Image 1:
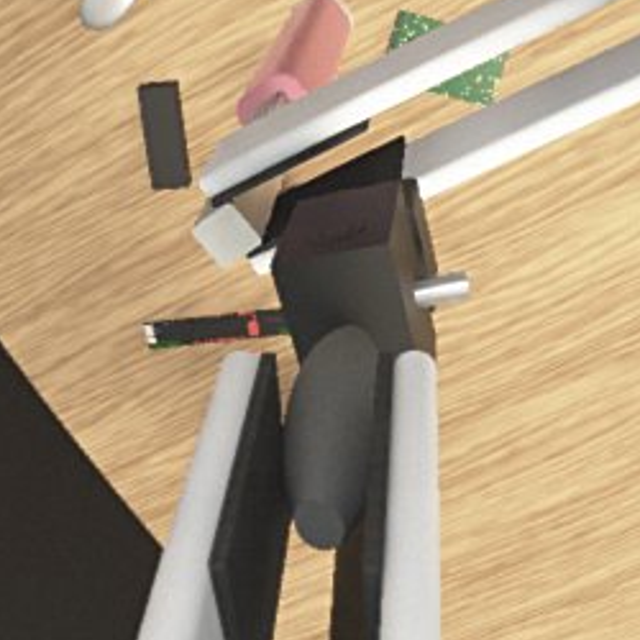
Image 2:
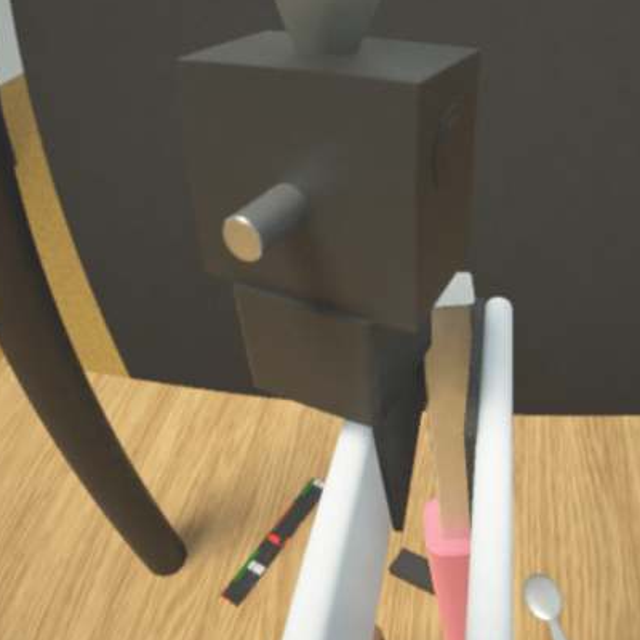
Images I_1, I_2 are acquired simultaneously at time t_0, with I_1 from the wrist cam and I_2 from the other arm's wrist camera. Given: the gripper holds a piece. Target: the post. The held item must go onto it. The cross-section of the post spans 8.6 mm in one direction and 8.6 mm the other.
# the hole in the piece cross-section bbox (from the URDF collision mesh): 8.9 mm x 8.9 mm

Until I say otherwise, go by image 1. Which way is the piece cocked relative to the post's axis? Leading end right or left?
right

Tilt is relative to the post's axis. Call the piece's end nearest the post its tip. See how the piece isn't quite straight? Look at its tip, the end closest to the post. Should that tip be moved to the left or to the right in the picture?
Left

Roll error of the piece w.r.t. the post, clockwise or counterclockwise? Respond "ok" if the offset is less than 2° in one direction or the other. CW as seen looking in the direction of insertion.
clockwise

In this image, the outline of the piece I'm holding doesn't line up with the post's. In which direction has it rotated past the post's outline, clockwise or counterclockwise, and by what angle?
Clockwise, 23°.

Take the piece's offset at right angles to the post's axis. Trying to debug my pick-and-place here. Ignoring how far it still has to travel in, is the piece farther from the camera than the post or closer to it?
Closer

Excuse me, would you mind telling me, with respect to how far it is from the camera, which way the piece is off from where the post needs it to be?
Too near the camera

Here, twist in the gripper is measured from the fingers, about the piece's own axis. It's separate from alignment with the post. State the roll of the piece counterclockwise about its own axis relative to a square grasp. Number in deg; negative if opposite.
12

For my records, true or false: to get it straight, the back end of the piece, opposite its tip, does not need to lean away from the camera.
False

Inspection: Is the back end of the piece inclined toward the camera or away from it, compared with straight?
The back end is inclined 3° toward the camera.
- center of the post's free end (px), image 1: x=226, y=236
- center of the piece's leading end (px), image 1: x=376, y=234
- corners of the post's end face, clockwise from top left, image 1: x=189, y=230, x=229, y=201, x=263, y=242, x=223, y=269
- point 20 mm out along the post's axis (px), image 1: x=200, y=298
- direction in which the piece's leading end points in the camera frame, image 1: [0.02, -0.39, 0.92]
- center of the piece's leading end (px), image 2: x=345, y=364
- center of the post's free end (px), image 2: x=443, y=289
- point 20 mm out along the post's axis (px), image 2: x=436, y=161
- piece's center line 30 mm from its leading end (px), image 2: x=327, y=110
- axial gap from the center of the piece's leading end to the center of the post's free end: 4.1 mm
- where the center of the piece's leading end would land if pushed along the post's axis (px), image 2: x=350, y=390
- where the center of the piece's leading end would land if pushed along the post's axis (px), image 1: x=377, y=223
